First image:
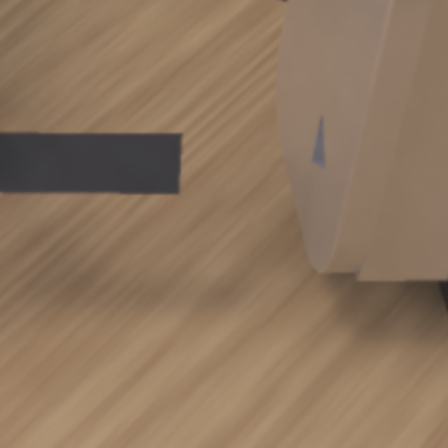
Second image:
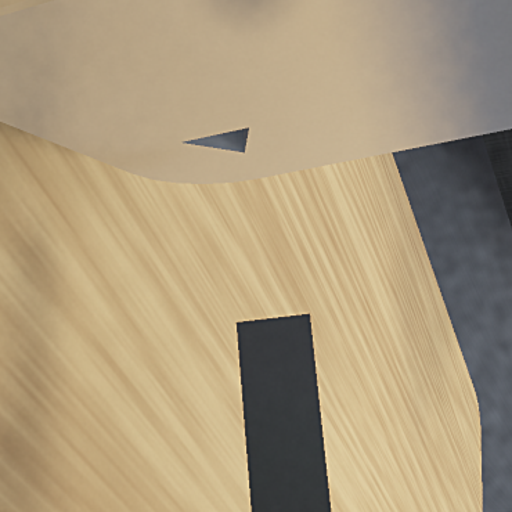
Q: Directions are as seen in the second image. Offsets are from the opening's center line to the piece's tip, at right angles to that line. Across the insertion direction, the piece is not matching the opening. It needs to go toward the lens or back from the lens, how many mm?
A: Toward the lens, 4.3 mm.
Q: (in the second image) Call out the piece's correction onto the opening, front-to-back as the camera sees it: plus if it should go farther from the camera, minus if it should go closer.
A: -4.3 mm
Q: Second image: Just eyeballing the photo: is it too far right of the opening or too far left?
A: It's too far right.
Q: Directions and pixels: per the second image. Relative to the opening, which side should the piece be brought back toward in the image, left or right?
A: Left
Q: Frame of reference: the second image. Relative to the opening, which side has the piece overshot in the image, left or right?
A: Right
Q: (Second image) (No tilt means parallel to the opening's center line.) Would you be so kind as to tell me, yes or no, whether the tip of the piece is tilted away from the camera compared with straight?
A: Yes
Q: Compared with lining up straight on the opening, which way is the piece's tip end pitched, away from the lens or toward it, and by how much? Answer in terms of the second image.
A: Away from the lens, 2°
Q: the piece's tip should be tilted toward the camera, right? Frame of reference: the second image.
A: yes
